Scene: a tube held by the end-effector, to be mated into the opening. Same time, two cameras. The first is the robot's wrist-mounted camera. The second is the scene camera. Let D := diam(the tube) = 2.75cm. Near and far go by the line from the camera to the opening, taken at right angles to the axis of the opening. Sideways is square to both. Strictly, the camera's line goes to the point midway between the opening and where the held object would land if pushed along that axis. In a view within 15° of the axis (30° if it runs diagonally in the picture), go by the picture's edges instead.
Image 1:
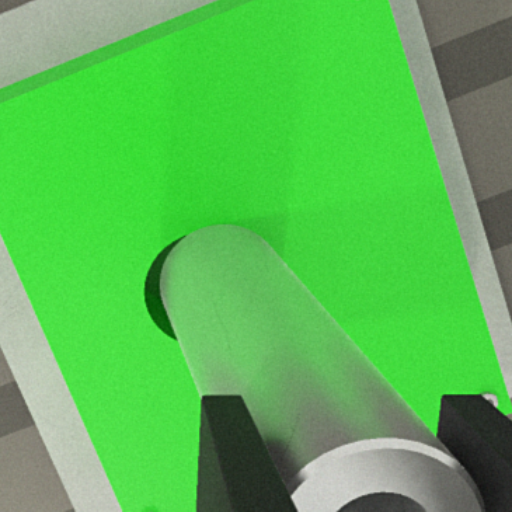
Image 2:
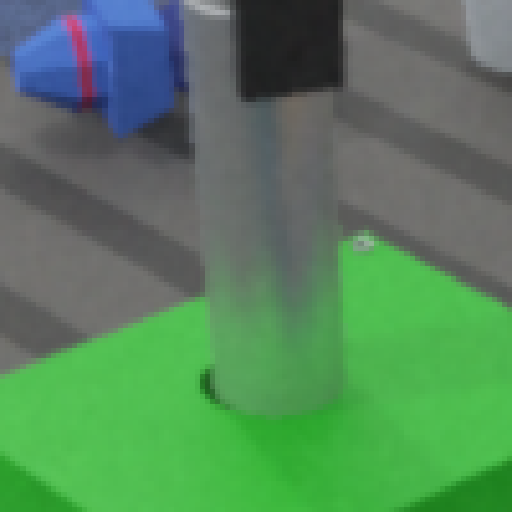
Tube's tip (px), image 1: (220, 282)
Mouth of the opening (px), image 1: (204, 289)
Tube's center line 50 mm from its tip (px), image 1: (288, 395)
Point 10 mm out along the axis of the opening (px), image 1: (214, 307)
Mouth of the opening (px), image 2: (266, 379)
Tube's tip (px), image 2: (280, 382)
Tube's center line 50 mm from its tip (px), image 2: (265, 157)
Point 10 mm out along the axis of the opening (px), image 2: (263, 336)
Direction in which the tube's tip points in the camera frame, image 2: [0.00, 0.80, 0.60]
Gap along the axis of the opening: 0.6 mm
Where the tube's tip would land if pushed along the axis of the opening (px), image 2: (280, 385)
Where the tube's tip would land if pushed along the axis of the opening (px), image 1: (219, 281)
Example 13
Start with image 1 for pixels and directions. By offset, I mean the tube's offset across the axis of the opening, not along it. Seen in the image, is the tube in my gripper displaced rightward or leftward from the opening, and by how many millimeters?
Rightward, 3.9 mm
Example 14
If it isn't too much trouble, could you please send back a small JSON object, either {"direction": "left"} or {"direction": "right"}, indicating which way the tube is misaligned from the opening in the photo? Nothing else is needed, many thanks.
{"direction": "right"}
